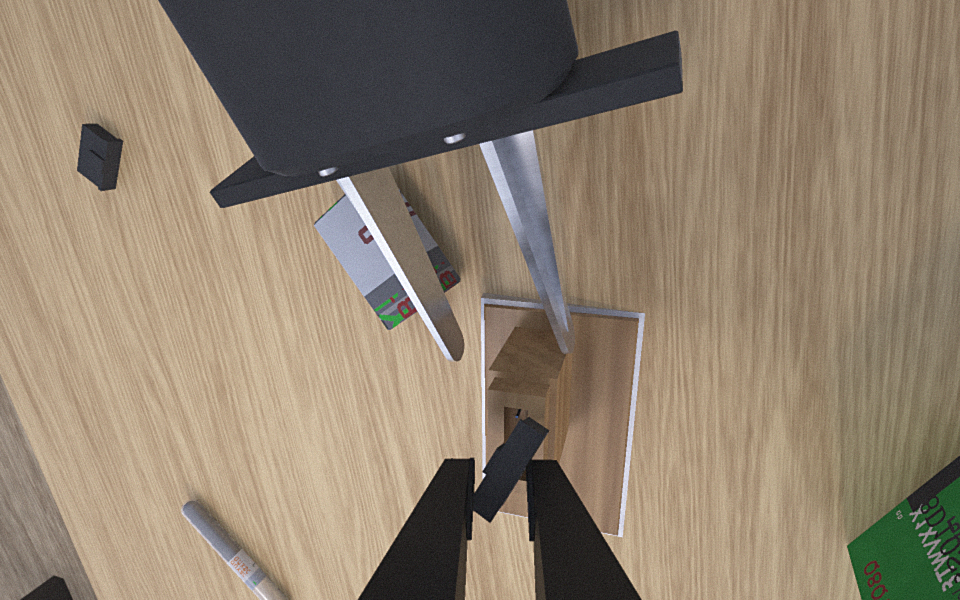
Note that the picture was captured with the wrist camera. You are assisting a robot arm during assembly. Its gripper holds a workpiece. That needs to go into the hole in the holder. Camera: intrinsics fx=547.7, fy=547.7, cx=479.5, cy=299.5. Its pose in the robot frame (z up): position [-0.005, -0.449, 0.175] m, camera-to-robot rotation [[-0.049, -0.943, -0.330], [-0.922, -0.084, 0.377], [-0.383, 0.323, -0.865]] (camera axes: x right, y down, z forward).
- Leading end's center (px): x=516, y=459
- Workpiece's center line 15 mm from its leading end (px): x=506, y=470
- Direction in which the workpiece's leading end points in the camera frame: [0.24, 0.11, 0.96]
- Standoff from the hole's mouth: 6.7 mm
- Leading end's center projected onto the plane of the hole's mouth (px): x=522, y=446

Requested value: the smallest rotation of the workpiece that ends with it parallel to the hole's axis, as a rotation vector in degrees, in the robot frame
[-3, -26, -3]

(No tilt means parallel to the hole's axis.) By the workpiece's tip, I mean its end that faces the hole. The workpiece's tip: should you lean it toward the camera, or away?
toward

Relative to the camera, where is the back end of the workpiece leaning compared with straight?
Toward the camera

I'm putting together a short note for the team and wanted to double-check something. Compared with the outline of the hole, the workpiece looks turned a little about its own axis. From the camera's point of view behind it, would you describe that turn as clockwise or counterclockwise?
Clockwise

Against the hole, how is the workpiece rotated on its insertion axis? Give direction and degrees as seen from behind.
Clockwise 26°

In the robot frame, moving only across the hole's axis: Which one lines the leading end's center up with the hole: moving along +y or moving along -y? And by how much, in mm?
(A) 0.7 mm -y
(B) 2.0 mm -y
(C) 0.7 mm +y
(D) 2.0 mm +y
D

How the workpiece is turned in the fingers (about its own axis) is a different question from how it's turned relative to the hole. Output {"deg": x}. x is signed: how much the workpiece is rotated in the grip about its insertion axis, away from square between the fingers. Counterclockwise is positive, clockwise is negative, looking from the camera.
{"deg": -32}

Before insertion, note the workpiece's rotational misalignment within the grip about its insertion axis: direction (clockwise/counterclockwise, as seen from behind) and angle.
Clockwise, 32°

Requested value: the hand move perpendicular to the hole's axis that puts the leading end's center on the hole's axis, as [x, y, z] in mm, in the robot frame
[0.2, 2.0, 0.2]
